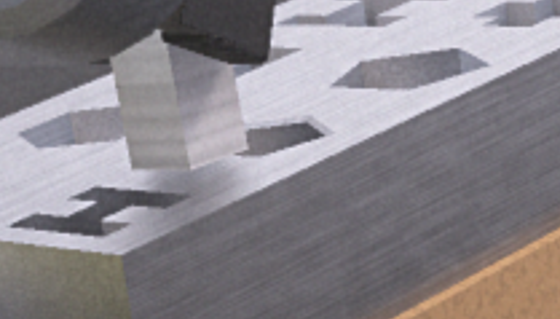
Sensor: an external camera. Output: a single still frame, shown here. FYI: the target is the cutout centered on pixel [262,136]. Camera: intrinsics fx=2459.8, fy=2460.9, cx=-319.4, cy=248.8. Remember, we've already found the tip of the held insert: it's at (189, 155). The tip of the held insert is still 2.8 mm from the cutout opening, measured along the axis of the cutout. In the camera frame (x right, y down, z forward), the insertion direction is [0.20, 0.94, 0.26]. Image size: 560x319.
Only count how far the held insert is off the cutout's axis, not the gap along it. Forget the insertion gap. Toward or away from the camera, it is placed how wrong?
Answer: Too much toward the camera

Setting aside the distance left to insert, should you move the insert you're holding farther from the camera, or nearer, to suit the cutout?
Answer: Farther

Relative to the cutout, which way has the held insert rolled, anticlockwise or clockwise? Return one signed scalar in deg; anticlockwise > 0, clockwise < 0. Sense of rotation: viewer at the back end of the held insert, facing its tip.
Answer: 6

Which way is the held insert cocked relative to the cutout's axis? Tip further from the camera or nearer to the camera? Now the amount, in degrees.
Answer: 1 deg nearer

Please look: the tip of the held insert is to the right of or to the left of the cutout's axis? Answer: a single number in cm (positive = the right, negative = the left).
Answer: -1.38

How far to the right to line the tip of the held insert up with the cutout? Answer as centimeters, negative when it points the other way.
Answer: 1.38
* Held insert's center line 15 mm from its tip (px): (174, 77)
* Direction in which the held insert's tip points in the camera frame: [0.23, 0.95, 0.23]
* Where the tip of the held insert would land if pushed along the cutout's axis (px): (191, 169)
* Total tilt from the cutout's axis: 2 deg
